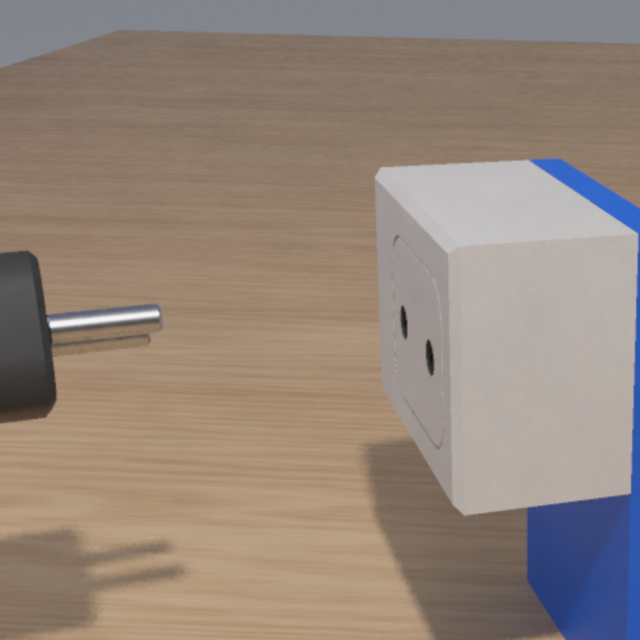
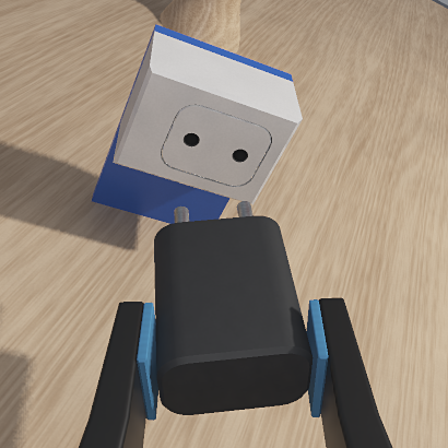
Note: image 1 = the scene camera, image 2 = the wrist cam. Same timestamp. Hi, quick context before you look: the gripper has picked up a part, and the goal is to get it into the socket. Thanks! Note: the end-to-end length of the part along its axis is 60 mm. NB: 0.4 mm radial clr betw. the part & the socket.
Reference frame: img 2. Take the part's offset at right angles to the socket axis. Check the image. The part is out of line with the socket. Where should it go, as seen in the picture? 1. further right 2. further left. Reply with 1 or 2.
1
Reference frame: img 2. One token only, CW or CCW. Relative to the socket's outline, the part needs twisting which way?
CW
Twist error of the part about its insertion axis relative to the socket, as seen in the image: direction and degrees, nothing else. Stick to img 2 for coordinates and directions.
counterclockwise 24°
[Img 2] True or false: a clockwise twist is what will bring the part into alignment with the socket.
True
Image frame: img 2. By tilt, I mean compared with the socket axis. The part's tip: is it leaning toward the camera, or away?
toward
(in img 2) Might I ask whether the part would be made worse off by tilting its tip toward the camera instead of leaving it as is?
Yes
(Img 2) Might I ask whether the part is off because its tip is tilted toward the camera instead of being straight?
Yes
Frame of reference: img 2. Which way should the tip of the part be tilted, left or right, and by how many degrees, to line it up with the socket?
Right, 4 degrees
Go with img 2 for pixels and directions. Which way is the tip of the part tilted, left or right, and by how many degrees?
Left, 4 degrees
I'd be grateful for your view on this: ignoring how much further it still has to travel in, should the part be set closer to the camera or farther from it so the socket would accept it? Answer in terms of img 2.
farther
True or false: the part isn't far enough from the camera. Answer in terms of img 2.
True
